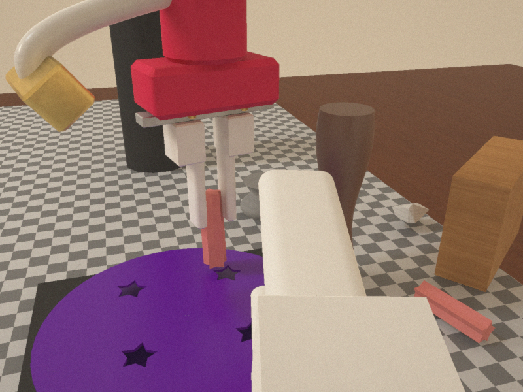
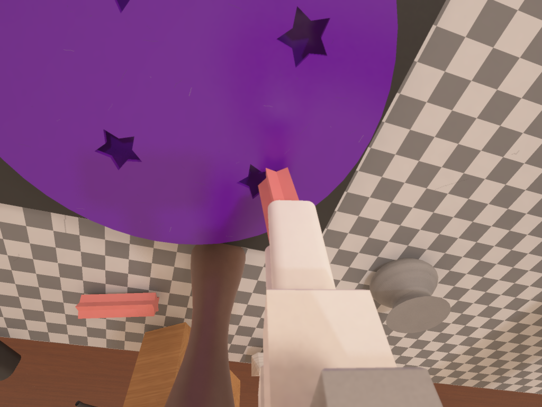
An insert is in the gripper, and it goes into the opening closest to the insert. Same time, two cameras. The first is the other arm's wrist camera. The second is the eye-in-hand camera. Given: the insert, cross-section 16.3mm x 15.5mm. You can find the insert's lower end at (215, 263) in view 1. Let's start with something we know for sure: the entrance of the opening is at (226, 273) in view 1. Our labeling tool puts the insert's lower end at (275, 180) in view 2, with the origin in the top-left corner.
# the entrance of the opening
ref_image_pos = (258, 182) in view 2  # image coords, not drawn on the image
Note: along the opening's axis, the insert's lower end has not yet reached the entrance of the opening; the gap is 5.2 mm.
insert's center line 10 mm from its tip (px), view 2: (279, 193)
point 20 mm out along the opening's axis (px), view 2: (258, 207)
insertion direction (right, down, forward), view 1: [0.00, 0.90, 0.43]
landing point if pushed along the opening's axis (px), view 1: (216, 269)
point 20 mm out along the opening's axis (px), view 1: (225, 248)

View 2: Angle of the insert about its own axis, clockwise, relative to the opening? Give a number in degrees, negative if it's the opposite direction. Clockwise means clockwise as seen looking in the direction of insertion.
-13

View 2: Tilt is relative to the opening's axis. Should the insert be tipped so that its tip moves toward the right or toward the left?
Its tip should move toward the right.

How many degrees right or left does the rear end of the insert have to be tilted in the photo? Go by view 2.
6° left.
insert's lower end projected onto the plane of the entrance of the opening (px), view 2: (275, 174)

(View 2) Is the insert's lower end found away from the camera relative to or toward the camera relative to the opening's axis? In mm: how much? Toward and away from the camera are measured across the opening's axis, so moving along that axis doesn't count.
4 mm toward

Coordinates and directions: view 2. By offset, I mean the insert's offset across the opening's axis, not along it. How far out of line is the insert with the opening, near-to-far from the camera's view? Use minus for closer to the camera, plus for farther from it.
-4 mm
